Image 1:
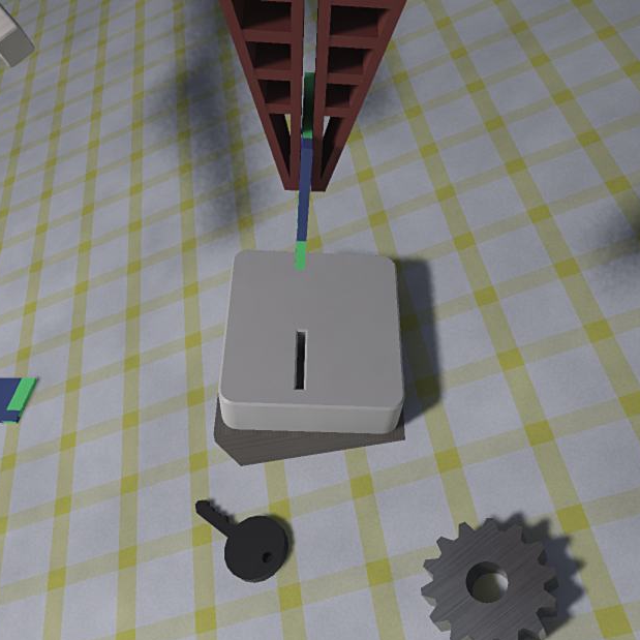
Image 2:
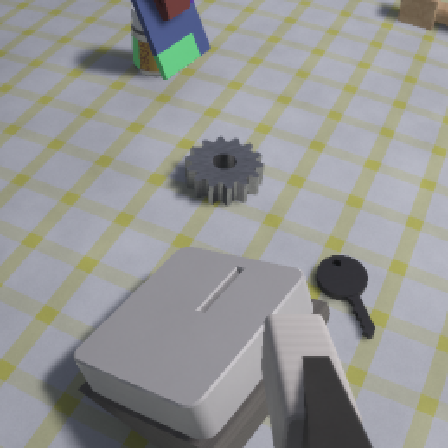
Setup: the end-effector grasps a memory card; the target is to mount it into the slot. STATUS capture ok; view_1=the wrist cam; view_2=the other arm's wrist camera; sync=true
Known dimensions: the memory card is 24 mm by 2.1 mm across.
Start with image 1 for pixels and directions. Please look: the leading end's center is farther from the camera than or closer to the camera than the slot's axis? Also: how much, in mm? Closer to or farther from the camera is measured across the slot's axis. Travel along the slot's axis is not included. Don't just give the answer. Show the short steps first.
Image 1: leading end at [301, 231], slot at [300, 358]
Image 2: leading end at [187, 64], slot at [220, 288]
Let g be the gap along the axis, d the offset away from image 1's camera, and s the offset to the right in image 1
s ≈ -1.2 mm
In image 1 it looks 29.6 mm out along the axis: 0.58 g + 0.82 d = 29.6
In image 2 it looks 72.5 mm out along the axis: 0.81 g - 0.38 d + 0.45 s = 72.5
Solving: g = 80.4 mm, d = -20.8 mm
Answer: 20.8 mm closer
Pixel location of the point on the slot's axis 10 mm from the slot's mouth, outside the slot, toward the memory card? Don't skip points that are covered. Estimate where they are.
[301, 341]
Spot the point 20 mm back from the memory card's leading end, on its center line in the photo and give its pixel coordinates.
[305, 160]
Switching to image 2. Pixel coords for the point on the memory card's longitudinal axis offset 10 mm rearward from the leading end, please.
[177, 36]
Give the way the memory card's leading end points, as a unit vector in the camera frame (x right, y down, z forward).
[0.34, 0.79, 0.51]
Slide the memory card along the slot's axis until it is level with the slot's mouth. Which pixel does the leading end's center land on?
[253, 255]
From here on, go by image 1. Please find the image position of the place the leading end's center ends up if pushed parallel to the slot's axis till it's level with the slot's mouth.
[295, 408]
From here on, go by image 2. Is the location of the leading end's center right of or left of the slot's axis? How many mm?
16.1 mm right
